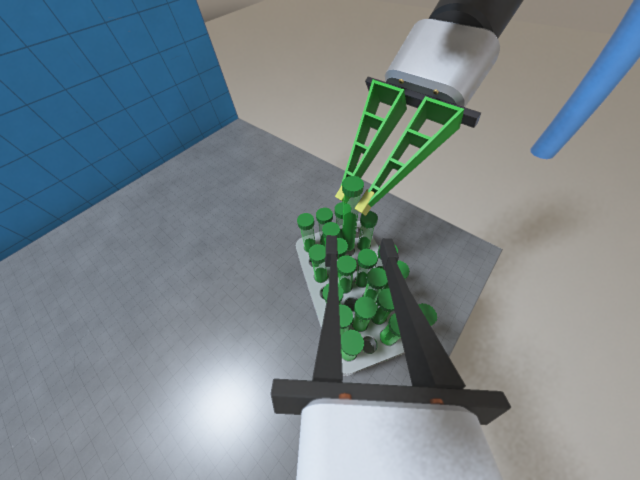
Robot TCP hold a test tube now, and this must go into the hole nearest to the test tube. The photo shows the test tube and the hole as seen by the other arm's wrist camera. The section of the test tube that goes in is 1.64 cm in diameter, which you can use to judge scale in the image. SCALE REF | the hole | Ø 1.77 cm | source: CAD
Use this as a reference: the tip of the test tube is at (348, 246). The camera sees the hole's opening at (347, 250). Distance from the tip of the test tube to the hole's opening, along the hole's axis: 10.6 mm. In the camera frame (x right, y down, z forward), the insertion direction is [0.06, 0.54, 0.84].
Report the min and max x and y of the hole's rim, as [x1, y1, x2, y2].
[341, 245, 354, 256]
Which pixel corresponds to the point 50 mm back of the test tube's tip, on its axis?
(349, 224)
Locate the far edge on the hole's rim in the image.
(348, 245)
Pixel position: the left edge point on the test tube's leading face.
(342, 245)
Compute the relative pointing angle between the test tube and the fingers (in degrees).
56.0 degrees
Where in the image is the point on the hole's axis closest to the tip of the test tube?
(348, 246)
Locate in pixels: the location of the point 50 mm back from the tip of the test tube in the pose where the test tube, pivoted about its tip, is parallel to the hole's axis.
(349, 224)
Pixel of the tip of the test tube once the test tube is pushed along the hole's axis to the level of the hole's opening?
(347, 250)
